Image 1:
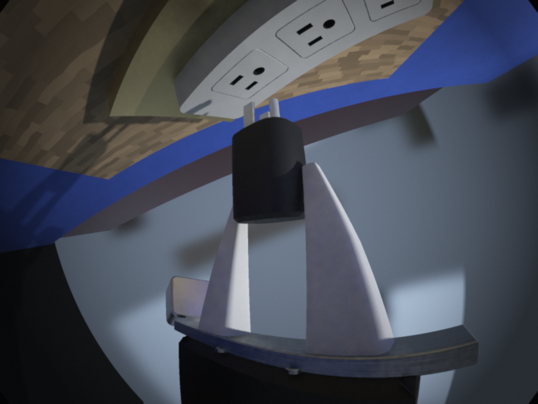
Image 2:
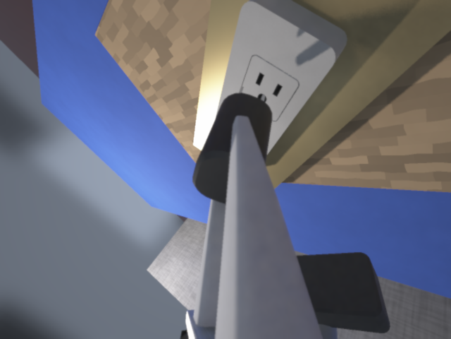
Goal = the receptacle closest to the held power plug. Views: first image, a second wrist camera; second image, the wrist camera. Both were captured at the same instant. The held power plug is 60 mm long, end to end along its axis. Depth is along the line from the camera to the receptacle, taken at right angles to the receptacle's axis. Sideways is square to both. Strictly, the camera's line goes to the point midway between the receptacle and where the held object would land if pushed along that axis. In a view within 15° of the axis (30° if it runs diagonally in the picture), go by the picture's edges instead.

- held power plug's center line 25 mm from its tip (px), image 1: (267, 147)
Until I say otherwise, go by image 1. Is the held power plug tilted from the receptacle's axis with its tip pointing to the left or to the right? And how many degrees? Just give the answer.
16° right
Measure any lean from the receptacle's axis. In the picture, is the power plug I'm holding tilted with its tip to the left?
No
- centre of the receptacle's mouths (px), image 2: (265, 91)
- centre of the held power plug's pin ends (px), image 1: (264, 104)
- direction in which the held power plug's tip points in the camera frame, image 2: [0.23, -0.75, 0.62]
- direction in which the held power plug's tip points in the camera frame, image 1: [-0.06, -0.98, 0.17]
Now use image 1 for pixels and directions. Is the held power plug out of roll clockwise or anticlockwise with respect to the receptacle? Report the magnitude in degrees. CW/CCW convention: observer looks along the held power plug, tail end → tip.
0°
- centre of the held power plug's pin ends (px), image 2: (248, 102)
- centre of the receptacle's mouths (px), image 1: (250, 77)
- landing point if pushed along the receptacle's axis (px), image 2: (262, 87)
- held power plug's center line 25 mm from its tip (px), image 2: (240, 130)
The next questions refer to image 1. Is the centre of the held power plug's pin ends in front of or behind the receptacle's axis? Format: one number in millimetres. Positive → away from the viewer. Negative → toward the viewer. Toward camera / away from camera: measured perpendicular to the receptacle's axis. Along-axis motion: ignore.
3.2
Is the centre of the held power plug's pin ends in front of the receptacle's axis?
no
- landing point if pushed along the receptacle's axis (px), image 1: (252, 80)
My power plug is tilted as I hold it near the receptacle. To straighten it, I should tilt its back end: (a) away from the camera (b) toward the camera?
a
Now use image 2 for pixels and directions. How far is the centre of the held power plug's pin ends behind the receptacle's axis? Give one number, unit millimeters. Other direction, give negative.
-0.3
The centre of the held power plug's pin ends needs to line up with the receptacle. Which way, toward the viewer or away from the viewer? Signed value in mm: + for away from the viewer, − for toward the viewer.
0.3
